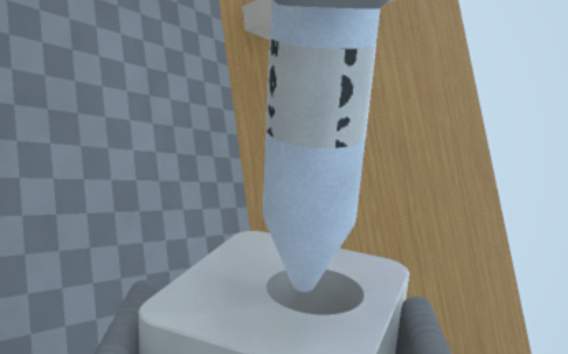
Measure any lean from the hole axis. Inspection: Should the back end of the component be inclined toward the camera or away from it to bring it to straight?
The back end should be inclined 7° away from the camera.

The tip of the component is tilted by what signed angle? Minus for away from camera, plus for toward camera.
-7°

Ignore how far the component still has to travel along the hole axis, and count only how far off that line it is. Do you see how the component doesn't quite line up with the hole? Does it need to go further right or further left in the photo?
It needs to go further right.

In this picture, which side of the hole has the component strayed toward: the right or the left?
It has strayed toward the left.

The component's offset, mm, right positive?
-2.8 mm

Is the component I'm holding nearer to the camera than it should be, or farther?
It's nearer than it should be.

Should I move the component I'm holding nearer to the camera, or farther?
I should move it farther.

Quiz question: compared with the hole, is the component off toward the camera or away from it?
Toward it
